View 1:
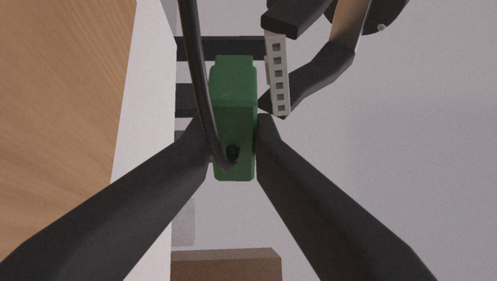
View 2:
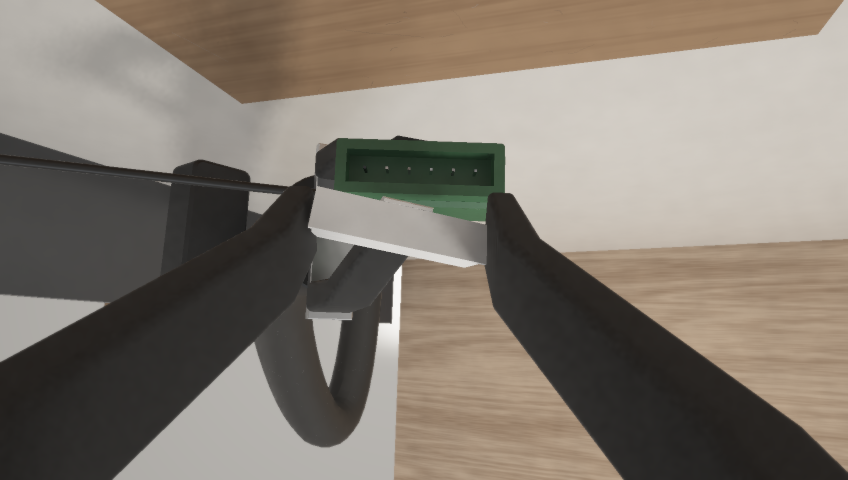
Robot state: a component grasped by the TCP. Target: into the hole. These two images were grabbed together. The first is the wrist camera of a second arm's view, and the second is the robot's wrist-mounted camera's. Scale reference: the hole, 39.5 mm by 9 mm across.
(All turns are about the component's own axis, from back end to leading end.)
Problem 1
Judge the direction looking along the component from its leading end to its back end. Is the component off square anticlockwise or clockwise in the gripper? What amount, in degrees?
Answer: anticlockwise, 9°
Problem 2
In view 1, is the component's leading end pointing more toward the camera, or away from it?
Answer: toward
